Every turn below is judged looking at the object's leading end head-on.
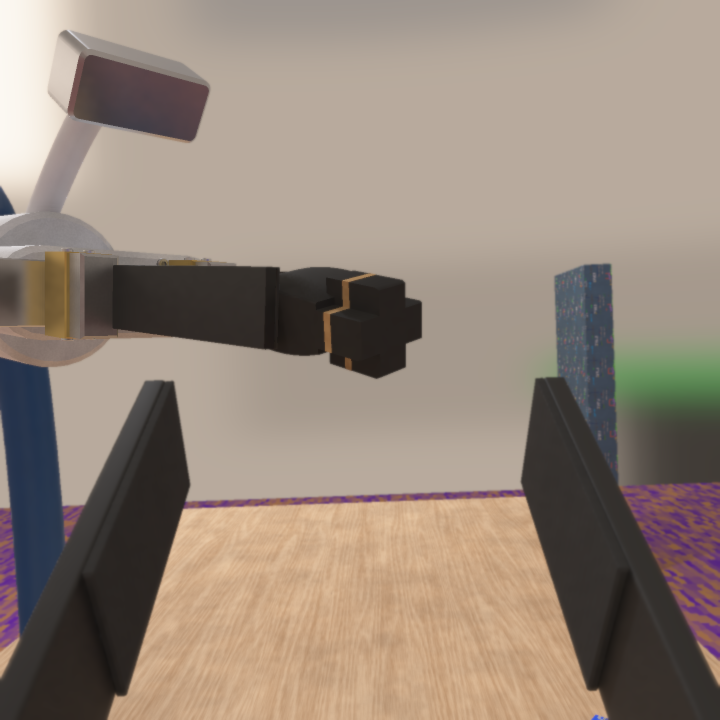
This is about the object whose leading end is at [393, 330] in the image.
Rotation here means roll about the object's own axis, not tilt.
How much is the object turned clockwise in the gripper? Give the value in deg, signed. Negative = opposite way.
-13
